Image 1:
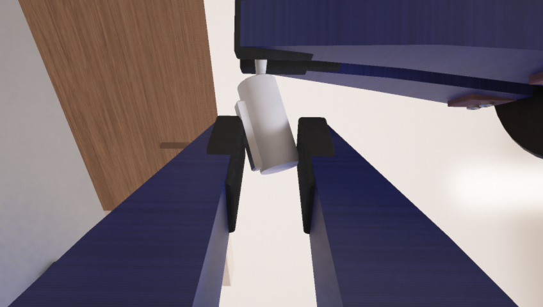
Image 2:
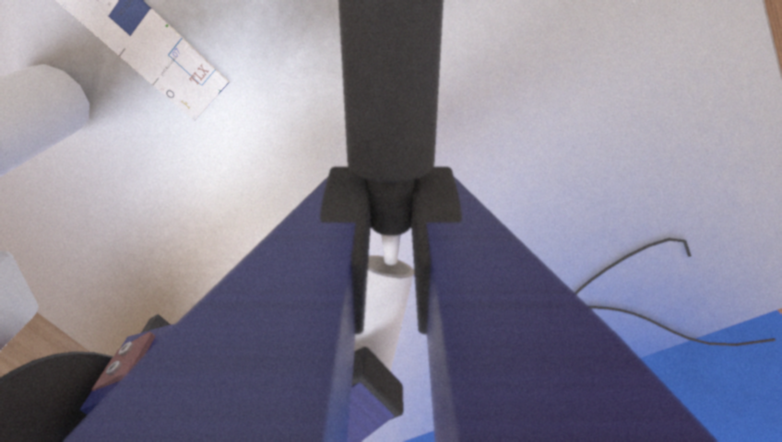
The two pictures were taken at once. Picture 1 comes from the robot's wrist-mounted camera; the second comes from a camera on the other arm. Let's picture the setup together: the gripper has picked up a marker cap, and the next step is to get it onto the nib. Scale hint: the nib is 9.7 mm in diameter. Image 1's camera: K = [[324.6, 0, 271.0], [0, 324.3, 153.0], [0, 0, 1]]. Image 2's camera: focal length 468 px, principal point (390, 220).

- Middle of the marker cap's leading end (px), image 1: (256, 83)
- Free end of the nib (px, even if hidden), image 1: (260, 77)
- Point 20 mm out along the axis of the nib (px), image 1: (259, 138)
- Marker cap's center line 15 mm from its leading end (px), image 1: (268, 126)
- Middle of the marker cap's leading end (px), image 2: (387, 265)
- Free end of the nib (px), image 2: (391, 260)
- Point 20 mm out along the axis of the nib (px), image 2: (391, 325)
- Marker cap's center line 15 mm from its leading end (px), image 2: (374, 323)
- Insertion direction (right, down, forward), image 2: [0.00, -0.85, -0.53]
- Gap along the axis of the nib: 2.3 mm
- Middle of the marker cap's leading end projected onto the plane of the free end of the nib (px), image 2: (387, 257)
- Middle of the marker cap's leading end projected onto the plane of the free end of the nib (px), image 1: (256, 76)

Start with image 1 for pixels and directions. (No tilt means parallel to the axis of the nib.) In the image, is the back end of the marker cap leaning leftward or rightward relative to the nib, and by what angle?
Rightward, 16°

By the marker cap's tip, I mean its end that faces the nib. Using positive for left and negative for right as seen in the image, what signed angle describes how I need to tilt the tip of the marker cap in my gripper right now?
-16°

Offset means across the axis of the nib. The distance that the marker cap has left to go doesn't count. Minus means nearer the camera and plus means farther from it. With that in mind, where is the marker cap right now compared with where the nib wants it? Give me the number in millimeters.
-0.8 mm

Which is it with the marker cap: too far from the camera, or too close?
Too close to the camera, 0.8 mm.

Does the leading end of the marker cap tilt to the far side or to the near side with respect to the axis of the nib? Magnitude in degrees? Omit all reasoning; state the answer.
Far side, 13°

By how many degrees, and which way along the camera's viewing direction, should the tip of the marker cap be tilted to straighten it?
13° toward the camera

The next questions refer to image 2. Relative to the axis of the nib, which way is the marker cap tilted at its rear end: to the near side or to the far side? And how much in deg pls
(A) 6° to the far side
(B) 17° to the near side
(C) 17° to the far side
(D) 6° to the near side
B

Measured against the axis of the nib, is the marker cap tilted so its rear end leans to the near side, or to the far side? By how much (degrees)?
Near side, 17°
